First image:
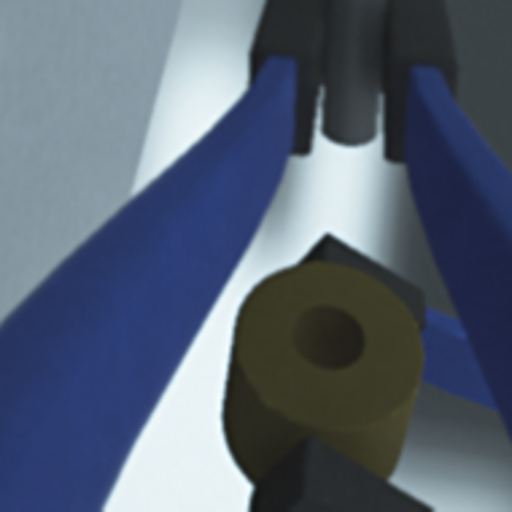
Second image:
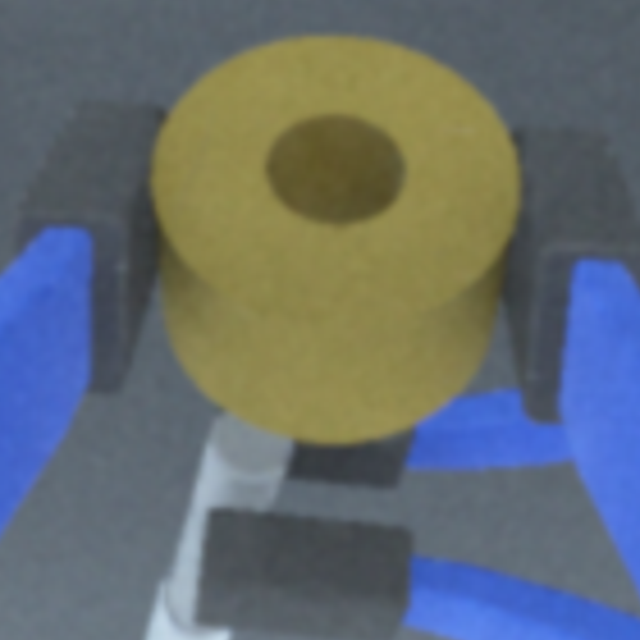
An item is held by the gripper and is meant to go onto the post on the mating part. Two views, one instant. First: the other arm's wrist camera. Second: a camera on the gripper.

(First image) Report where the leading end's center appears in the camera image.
(328, 336)
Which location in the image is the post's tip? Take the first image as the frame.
(348, 135)
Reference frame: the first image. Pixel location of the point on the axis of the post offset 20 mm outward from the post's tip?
(341, 251)
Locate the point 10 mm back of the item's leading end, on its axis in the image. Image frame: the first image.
(319, 382)
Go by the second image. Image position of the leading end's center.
(329, 289)
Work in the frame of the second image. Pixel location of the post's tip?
(252, 439)
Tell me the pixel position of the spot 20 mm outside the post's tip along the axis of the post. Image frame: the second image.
(278, 360)
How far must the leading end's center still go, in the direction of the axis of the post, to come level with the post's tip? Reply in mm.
33.2 mm
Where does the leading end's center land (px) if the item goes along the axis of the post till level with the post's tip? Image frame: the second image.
(278, 430)
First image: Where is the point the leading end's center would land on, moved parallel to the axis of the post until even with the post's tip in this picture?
(339, 143)
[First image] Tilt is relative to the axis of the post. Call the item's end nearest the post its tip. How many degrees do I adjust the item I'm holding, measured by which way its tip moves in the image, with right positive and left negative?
-6°
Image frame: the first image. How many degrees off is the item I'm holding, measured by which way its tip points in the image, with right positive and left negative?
6°
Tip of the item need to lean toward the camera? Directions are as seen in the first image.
No
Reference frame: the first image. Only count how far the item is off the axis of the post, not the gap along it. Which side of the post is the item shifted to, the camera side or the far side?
The camera side, 2.7 mm.
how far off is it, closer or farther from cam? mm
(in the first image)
closer, 2.7 mm
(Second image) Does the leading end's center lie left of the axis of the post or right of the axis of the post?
right
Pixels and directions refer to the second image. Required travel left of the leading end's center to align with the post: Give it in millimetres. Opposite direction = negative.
2.3
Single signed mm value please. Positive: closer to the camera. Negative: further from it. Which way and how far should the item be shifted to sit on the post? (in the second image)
1.9
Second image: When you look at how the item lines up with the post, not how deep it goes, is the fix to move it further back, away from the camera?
No
